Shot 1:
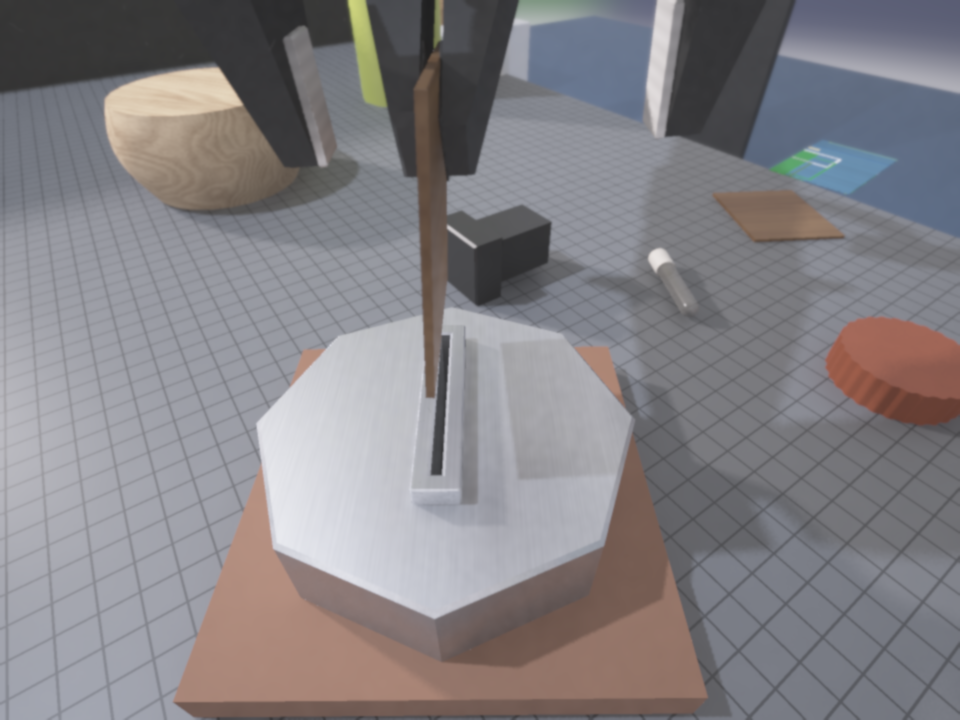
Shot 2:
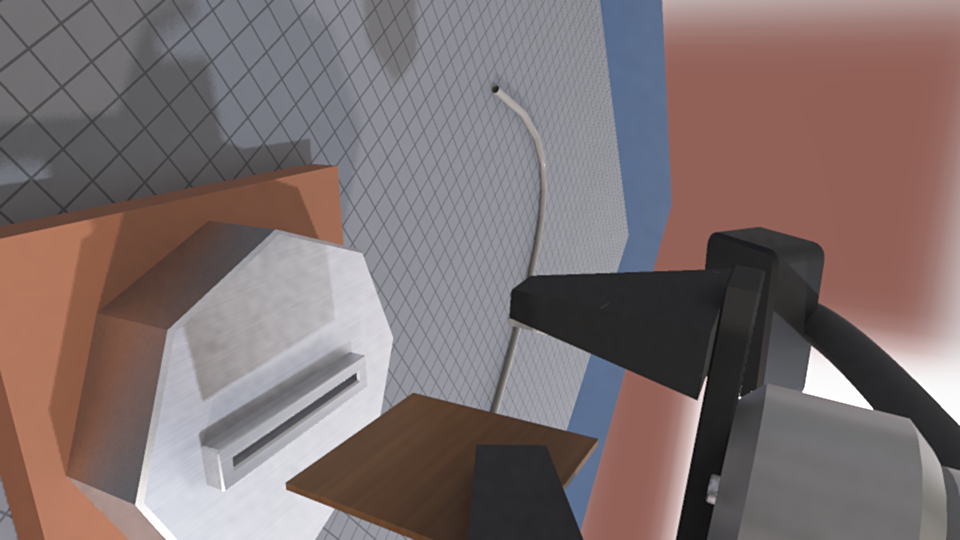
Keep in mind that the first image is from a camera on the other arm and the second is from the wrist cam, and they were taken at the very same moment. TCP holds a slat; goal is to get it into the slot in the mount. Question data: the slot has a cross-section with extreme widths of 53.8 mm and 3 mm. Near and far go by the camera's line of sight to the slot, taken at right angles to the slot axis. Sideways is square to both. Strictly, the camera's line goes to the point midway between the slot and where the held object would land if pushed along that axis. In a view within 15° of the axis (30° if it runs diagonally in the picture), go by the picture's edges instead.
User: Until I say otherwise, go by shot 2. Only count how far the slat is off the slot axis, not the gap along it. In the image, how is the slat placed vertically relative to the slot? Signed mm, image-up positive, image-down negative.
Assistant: -1 mm

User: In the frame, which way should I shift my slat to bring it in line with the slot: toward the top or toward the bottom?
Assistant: top

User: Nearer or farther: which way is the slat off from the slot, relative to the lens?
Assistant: Nearer

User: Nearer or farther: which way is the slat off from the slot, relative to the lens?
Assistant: Nearer

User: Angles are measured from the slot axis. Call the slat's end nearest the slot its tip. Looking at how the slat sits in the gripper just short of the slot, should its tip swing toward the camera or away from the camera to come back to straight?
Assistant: Its tip should swing 5° toward the camera.

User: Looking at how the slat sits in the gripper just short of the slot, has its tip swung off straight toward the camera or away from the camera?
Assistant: Its tip has swung 5° away from the camera.

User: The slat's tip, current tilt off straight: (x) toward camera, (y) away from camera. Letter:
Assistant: y
